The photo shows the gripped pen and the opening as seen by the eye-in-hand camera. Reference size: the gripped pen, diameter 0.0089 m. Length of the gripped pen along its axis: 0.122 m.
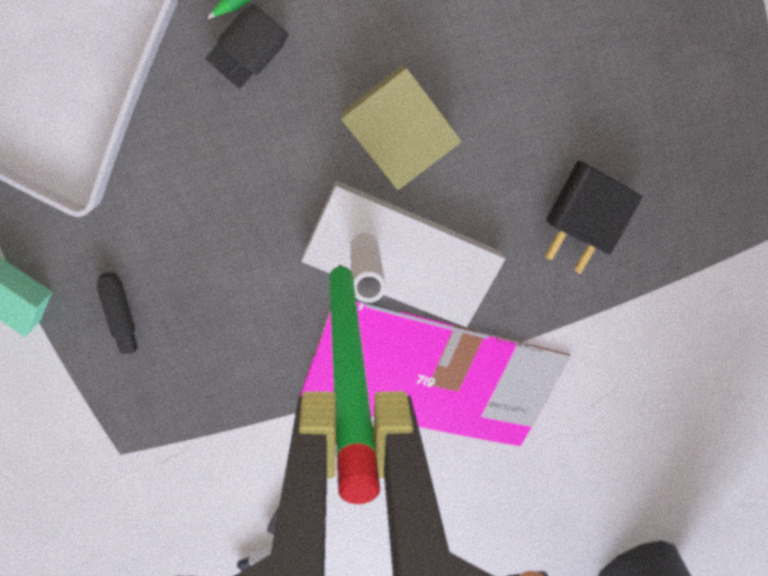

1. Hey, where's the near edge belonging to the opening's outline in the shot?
[368, 276]

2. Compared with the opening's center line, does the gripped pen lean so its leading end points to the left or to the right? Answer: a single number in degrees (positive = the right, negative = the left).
-2

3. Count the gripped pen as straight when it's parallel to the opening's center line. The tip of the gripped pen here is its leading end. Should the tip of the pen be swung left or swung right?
It should be swung right.

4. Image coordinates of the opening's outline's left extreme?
[356, 288]

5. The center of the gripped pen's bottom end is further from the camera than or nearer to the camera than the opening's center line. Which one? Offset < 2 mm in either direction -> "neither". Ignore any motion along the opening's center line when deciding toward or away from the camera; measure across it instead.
Nearer

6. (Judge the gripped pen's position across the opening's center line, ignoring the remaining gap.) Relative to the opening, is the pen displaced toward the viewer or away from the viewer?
Toward the viewer

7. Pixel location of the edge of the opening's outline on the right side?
[381, 286]

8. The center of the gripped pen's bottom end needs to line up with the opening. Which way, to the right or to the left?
Right

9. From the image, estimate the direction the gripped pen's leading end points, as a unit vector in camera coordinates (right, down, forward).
[-0.03, -0.31, 0.95]

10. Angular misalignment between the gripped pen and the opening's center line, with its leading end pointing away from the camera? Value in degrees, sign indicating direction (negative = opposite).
0

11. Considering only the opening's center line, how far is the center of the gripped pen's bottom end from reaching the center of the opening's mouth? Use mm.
3 mm

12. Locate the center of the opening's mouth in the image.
[368, 287]

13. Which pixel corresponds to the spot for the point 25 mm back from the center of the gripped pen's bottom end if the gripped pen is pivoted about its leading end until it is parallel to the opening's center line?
[340, 293]

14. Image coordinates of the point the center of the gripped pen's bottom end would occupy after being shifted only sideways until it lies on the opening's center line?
[369, 290]

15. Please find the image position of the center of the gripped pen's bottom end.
[340, 265]
